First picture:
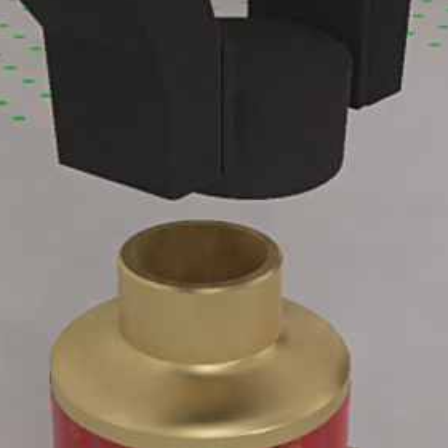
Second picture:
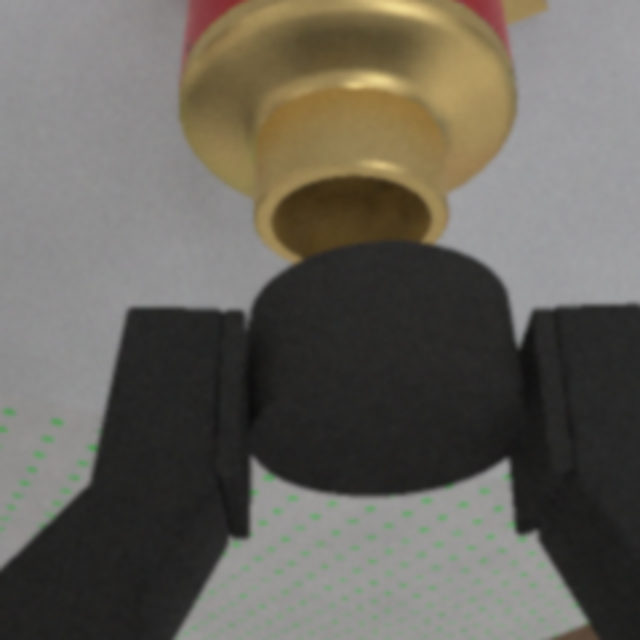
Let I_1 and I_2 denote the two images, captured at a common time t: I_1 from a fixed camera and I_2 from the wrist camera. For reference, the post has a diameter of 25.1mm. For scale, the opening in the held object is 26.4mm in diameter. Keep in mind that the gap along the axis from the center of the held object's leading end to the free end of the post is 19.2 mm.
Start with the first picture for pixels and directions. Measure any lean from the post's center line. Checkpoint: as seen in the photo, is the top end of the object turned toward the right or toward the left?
right
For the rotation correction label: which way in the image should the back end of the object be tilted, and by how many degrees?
Left, 2°
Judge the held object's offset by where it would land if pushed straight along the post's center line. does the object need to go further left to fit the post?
yes
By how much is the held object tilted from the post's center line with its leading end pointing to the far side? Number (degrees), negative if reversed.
+4
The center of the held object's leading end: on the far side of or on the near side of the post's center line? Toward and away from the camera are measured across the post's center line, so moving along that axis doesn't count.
Near side
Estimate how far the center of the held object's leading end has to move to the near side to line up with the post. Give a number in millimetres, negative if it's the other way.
-7.6
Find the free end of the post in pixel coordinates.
(200, 252)
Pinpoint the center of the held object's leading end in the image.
(240, 153)
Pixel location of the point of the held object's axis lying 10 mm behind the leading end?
(243, 88)
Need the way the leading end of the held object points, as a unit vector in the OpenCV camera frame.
[-0.03, 0.89, 0.46]
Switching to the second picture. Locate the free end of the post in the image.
(351, 223)
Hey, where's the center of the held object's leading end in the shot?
(379, 318)
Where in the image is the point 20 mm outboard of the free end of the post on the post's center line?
(355, 363)
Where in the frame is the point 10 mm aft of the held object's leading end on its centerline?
(386, 397)
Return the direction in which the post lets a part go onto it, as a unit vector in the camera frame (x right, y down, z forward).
[-0.01, -0.77, 0.63]
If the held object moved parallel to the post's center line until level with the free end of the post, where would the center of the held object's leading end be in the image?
(373, 180)
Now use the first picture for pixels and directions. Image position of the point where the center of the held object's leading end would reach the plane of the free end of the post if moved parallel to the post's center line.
(238, 275)
